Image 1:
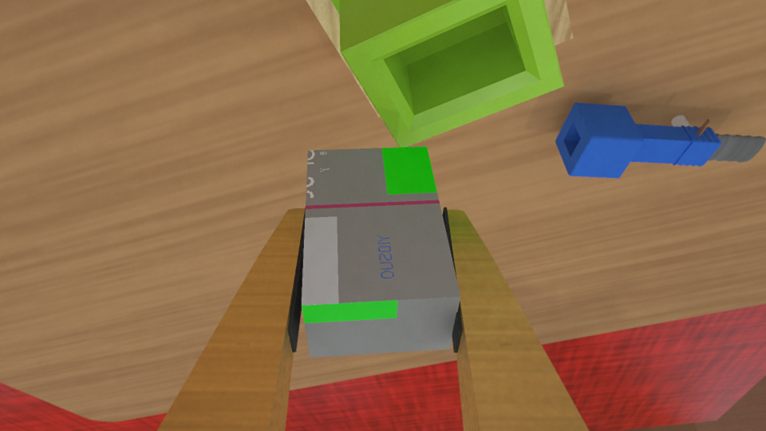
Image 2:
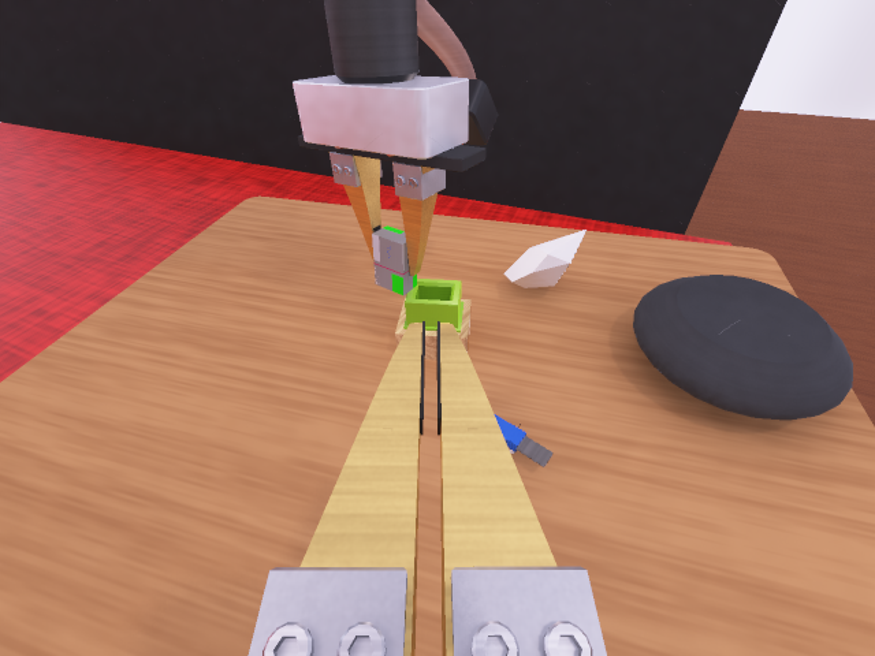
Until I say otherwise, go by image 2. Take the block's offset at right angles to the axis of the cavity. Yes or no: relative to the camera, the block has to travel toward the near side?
No

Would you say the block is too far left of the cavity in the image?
Yes

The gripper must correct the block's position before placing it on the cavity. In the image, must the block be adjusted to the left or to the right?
To the right

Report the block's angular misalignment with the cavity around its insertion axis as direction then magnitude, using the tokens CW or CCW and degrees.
CW 26.3

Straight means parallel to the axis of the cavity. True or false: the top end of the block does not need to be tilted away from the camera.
True

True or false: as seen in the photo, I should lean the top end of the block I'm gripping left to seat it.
True

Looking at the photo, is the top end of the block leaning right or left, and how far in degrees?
Right, 4.1°
